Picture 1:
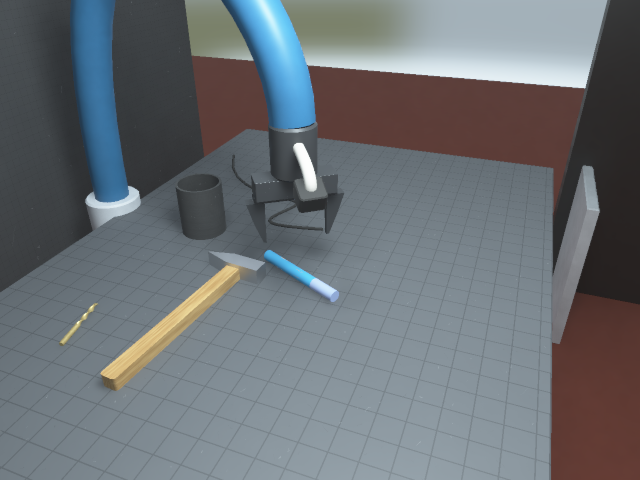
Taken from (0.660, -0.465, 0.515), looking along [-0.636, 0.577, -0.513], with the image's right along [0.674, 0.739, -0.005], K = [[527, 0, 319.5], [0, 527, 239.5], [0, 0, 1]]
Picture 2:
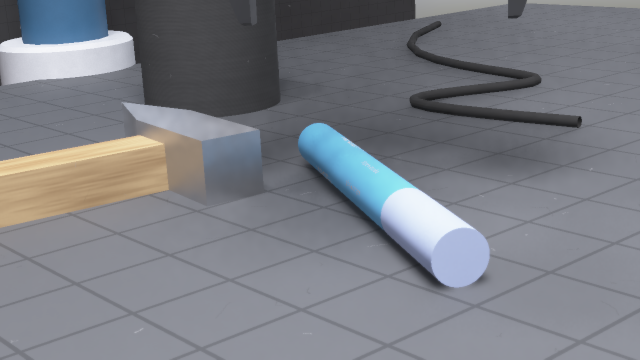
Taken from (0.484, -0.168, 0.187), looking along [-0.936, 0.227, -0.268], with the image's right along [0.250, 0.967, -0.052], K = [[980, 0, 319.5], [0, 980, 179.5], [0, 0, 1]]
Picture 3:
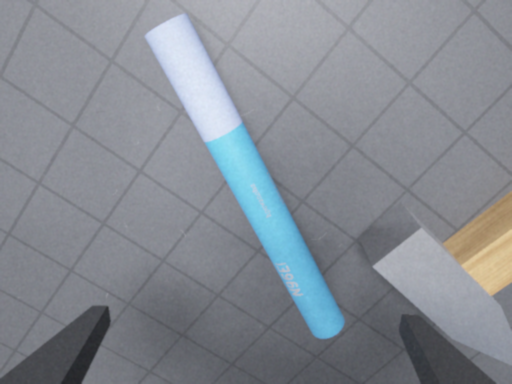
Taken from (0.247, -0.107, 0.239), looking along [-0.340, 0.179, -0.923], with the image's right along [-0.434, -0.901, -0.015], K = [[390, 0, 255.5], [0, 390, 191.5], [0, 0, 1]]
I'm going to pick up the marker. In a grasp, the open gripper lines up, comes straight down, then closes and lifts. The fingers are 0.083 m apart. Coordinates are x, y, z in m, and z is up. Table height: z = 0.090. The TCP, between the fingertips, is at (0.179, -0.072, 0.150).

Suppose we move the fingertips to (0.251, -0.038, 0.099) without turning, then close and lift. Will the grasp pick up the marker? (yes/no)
no
